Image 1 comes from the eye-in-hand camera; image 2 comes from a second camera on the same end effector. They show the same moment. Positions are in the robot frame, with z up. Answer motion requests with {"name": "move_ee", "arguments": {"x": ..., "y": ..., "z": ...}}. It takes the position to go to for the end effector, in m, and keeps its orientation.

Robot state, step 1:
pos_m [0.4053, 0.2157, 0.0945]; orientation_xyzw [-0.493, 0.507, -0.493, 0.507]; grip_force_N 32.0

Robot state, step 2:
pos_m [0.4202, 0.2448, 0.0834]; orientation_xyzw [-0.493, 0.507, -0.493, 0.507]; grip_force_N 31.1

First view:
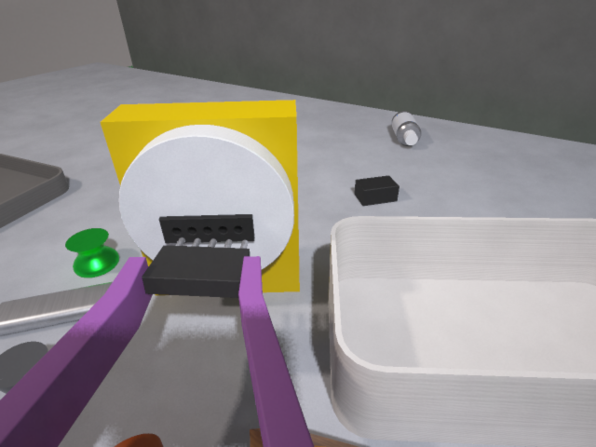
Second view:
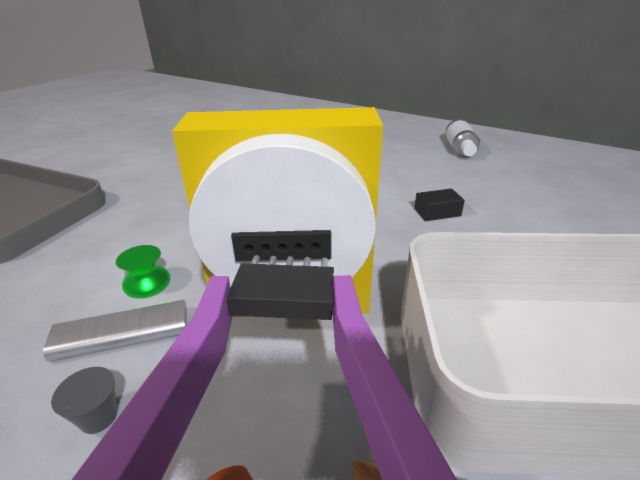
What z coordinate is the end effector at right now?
0.0834 m
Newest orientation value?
[-0.493, 0.507, -0.493, 0.507]
